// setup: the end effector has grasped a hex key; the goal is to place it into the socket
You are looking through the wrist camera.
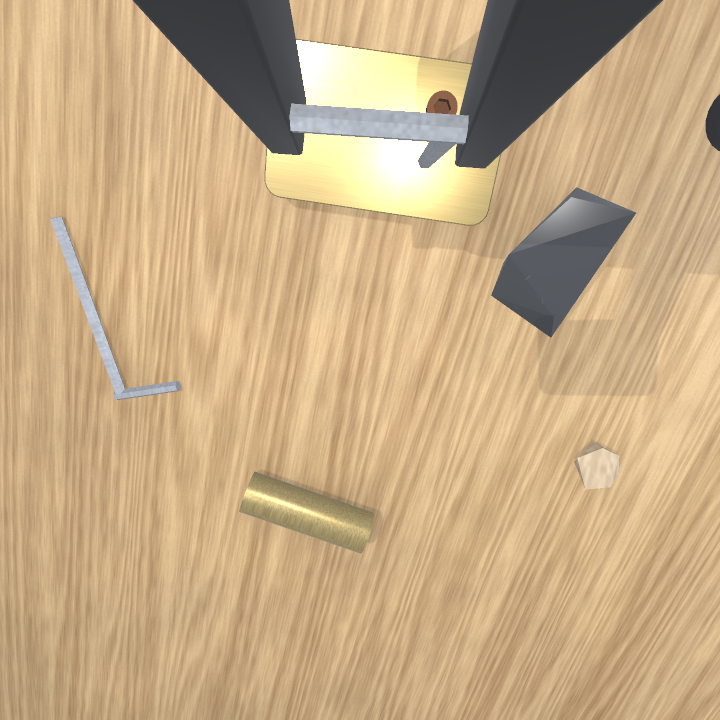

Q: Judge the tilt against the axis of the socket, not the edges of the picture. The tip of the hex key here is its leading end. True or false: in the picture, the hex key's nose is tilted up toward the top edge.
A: False

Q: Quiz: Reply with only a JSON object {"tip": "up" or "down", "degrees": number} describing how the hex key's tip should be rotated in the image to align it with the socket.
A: {"tip": "up", "degrees": 2}

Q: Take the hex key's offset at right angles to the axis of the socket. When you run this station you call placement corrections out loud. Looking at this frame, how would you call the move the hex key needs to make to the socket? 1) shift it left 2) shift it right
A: 2

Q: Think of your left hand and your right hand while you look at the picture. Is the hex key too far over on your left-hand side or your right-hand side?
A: It's too far over on the left-hand side.

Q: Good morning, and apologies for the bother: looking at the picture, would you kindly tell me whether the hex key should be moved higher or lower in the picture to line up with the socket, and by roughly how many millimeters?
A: Higher, by 16 mm

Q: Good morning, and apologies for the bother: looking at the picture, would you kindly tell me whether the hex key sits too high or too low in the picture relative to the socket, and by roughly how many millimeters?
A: Too low, by 16 mm
